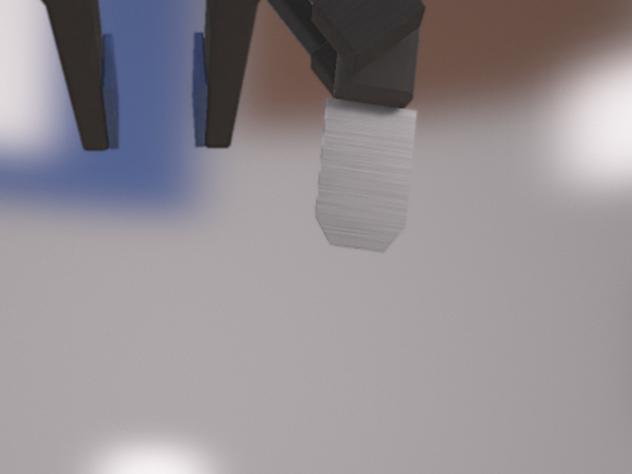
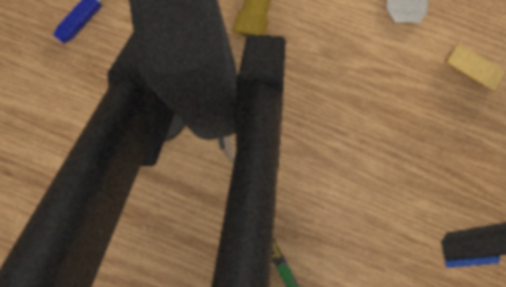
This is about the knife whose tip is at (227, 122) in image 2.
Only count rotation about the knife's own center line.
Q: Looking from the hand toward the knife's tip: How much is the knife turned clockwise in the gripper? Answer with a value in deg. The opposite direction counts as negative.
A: -15
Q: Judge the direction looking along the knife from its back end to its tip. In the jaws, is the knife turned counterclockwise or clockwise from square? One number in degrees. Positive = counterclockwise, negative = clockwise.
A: 15
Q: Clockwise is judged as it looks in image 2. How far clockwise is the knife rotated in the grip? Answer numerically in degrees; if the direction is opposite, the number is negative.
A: -15
